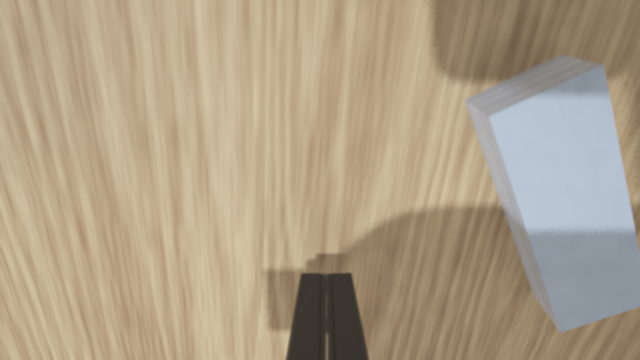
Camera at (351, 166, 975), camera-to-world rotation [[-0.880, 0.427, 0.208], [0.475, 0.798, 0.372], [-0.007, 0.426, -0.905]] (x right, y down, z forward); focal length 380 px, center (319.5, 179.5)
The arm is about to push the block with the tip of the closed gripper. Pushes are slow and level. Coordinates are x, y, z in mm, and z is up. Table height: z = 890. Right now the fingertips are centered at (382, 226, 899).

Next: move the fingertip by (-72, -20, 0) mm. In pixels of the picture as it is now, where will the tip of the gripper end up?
(603, 87)

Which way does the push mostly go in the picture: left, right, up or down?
right

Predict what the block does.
It slides, and turns clockwise by about 40° (seen from above).

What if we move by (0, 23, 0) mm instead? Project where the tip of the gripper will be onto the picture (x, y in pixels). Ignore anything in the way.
(364, 346)

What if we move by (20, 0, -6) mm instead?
(263, 302)

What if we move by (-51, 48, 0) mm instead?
(572, 343)

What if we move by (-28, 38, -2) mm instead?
(478, 342)
